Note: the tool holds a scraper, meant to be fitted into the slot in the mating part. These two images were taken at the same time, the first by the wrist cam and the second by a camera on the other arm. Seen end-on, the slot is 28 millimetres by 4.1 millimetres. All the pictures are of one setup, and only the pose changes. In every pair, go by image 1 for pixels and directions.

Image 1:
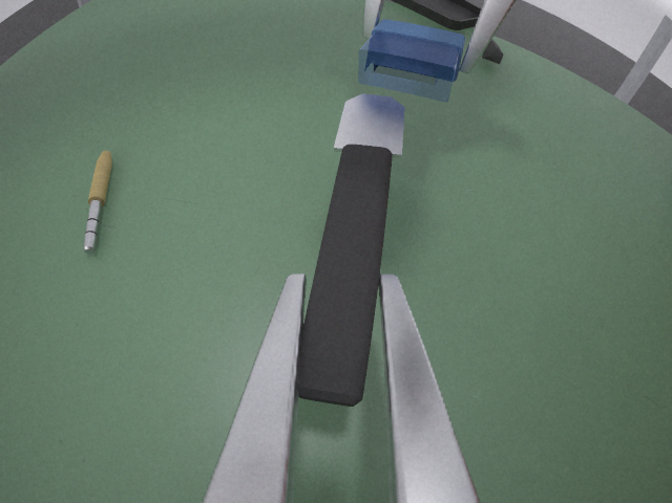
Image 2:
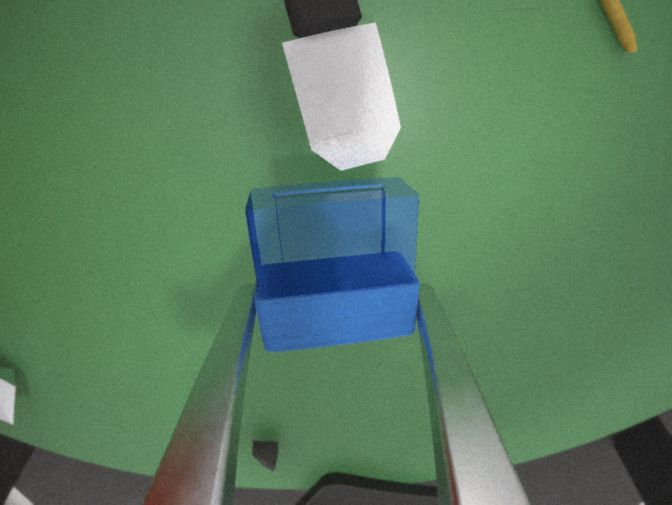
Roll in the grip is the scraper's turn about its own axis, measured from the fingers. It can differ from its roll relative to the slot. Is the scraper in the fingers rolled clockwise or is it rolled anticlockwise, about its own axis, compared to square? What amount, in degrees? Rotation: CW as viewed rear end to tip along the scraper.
0.9 degrees anticlockwise

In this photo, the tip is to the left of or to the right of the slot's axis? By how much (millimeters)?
6.3 mm left

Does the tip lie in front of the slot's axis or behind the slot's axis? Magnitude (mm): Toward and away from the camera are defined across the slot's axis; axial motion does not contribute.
14.8 mm behind
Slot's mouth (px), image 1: (404,75)
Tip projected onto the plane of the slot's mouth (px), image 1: (378,92)

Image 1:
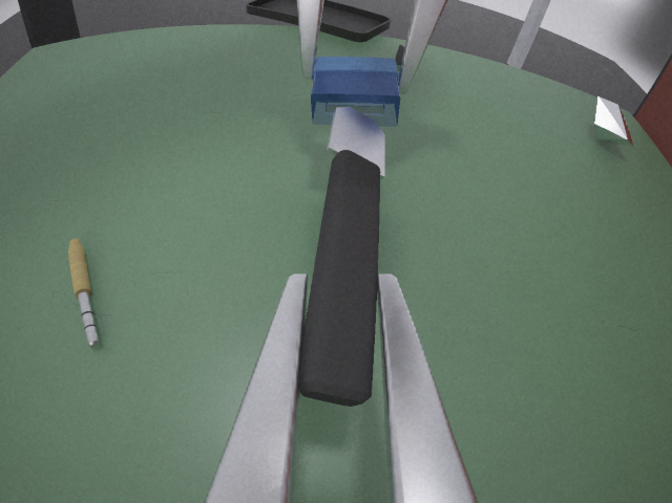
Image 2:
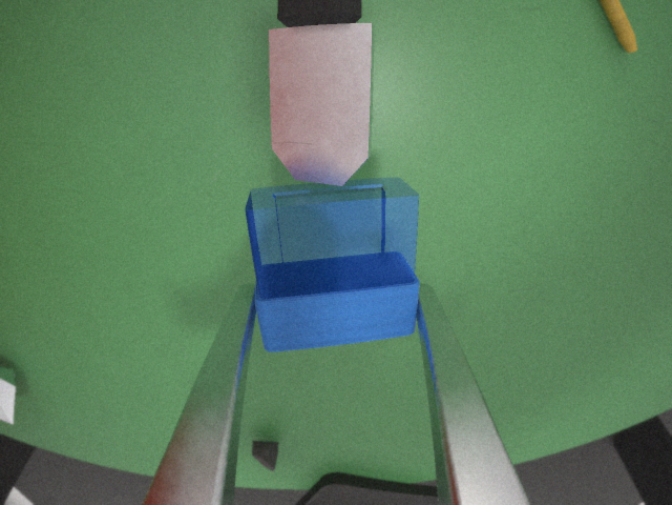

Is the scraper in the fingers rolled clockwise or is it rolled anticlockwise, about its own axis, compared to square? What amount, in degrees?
30.8 degrees clockwise

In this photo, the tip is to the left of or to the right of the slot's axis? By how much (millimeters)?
2.7 mm right

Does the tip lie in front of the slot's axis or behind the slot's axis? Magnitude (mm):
0.5 mm behind

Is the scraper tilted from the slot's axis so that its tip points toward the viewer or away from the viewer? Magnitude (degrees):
1.7 degrees away
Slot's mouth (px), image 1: (355,110)
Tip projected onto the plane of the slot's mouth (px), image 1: (360,111)

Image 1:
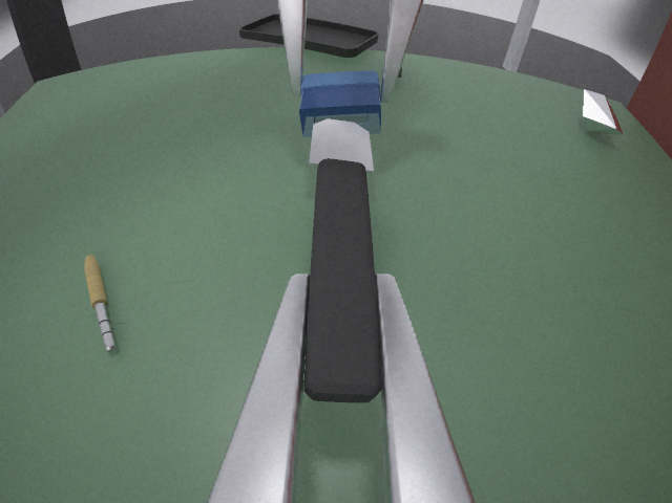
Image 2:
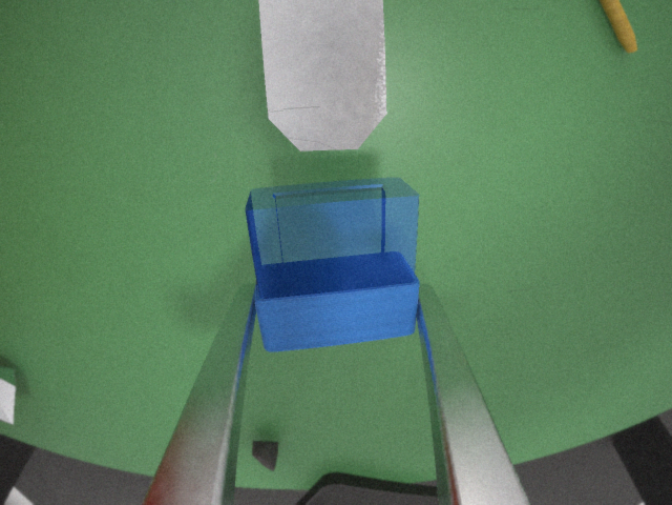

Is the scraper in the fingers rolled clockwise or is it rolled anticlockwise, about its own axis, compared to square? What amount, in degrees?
9.4 degrees clockwise

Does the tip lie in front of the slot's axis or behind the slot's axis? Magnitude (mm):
7.0 mm in front

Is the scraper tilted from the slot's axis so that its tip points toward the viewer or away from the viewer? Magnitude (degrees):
2.0 degrees away
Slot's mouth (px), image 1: (340,121)
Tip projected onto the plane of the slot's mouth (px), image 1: (341,109)

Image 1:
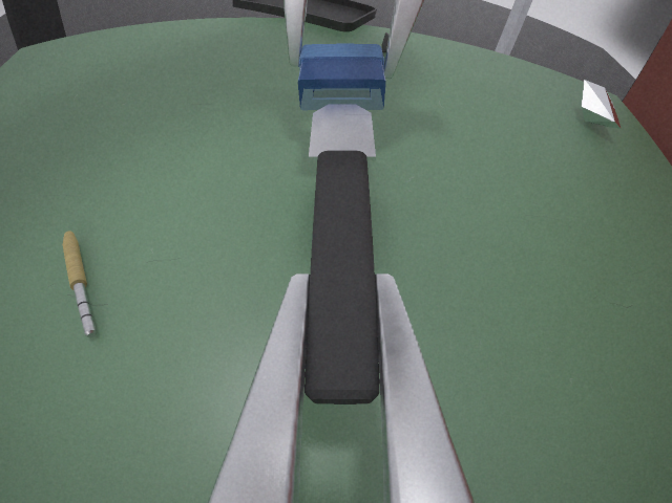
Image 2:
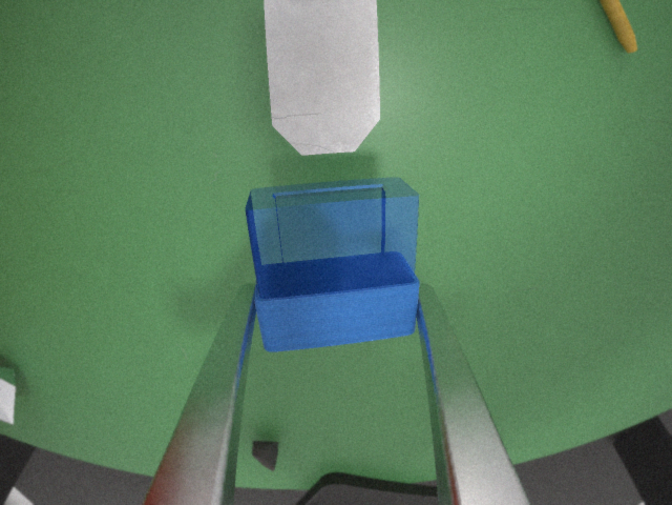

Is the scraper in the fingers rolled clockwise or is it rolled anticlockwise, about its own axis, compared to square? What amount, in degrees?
0.0 degrees

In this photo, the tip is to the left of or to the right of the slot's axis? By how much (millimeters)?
0.0 mm

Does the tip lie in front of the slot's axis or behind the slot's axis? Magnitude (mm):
0.0 mm

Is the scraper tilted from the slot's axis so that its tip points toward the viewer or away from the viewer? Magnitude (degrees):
0.0 degrees
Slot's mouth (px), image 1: (341,94)
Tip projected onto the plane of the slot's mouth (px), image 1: (341,94)
